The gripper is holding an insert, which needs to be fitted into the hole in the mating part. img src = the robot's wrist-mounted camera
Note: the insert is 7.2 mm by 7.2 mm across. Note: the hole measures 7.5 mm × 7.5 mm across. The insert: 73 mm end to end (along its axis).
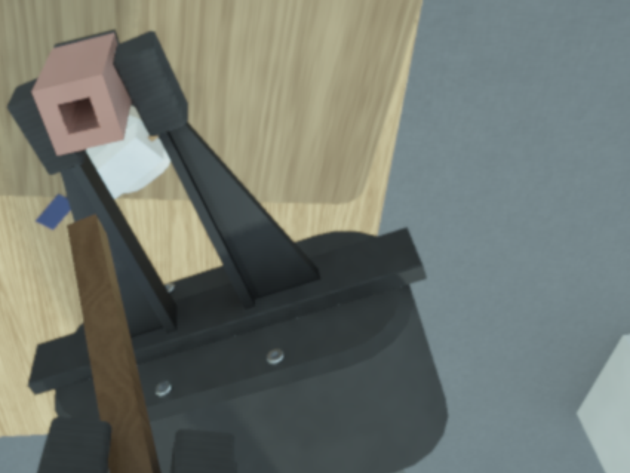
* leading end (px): (86, 229)
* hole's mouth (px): (78, 116)
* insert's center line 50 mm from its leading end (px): (124, 413)
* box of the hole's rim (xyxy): [57, 97, 100, 134]
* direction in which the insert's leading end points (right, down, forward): [-0.23, -0.68, 0.70]
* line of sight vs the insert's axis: 43°
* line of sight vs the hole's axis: 27°
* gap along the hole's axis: 9.1 mm
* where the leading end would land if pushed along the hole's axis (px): (91, 208)
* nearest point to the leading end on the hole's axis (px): (73, 134)

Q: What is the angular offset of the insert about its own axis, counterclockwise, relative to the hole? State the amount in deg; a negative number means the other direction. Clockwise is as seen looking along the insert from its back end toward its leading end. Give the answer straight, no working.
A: 3

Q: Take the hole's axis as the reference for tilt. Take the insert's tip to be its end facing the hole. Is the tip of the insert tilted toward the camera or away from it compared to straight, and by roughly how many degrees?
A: Toward the camera, 5°

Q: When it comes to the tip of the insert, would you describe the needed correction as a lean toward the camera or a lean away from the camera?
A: Away

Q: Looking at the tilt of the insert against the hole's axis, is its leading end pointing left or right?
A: left

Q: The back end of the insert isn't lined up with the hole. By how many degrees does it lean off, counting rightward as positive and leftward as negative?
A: +17°

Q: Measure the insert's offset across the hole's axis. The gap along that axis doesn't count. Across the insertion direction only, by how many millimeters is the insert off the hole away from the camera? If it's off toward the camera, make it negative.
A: +22.8 mm

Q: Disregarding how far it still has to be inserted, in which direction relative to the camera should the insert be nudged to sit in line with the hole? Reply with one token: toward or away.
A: toward

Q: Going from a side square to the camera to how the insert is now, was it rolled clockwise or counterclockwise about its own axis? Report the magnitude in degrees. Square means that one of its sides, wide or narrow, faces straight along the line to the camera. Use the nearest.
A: counterclockwise, 13°
